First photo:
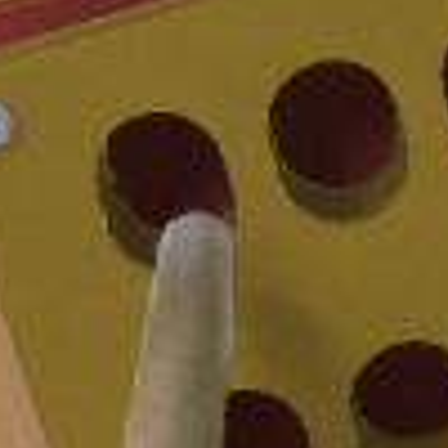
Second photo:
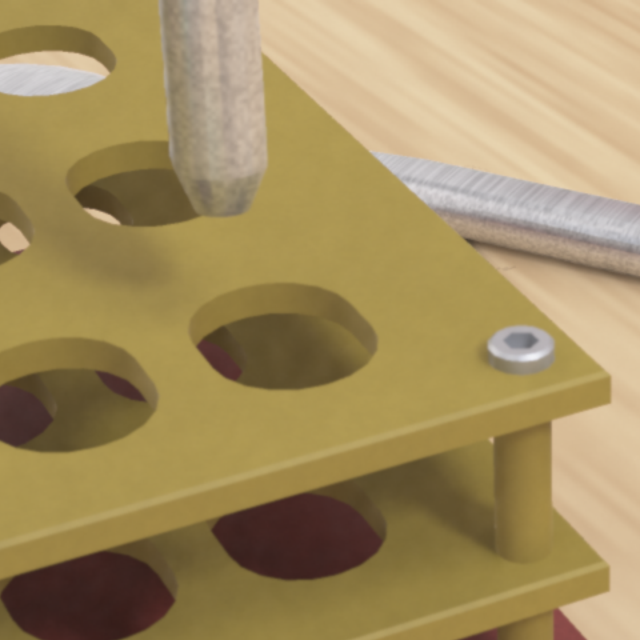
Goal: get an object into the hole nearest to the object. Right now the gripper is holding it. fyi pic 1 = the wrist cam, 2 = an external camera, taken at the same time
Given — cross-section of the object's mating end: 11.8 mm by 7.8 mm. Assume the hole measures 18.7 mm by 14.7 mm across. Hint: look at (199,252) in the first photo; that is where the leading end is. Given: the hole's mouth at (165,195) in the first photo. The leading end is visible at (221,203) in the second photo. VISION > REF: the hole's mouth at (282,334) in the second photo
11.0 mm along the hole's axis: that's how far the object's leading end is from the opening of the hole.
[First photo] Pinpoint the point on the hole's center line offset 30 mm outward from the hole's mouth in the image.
(151,255)

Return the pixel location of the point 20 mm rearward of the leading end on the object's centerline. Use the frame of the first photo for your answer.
(189,327)

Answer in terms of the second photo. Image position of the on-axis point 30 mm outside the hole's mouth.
(259,8)

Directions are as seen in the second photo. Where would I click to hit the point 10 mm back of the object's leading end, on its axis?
(213,89)

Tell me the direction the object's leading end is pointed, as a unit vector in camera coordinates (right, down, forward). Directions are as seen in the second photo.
[0.04, 0.93, 0.38]

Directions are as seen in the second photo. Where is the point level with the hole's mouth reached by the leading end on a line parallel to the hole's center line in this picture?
(230,317)

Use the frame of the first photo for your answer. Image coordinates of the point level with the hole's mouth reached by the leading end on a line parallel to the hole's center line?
(202,230)

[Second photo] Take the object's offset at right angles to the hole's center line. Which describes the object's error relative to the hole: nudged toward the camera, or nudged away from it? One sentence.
It's nudged away from the camera.

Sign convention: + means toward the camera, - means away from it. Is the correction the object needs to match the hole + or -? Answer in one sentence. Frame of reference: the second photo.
The correction is +.

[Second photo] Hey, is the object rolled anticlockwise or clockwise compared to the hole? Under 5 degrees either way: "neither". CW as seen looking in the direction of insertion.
Clockwise

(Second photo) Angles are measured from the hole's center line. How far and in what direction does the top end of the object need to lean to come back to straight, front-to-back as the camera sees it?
9° toward the camera

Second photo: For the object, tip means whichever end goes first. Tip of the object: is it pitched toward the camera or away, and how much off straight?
Toward, 9°

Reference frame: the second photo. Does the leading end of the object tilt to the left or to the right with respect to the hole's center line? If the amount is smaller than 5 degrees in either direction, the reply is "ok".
ok

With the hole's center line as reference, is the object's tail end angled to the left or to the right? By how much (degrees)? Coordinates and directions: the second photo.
Right, 1 degree

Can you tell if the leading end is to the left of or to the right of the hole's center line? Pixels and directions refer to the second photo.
Left

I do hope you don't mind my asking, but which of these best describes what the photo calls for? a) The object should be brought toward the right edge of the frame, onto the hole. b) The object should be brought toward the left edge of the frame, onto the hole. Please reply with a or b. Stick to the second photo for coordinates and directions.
a
